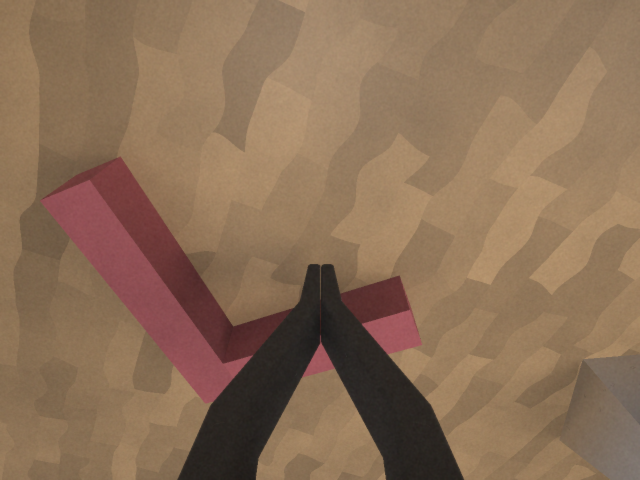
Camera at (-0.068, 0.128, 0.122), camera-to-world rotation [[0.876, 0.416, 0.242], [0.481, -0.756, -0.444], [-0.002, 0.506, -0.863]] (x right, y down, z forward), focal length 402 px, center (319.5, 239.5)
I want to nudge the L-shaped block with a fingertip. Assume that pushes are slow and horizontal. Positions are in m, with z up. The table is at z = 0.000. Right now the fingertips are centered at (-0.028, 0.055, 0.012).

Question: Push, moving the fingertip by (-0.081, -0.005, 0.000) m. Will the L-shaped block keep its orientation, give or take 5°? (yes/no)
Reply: no
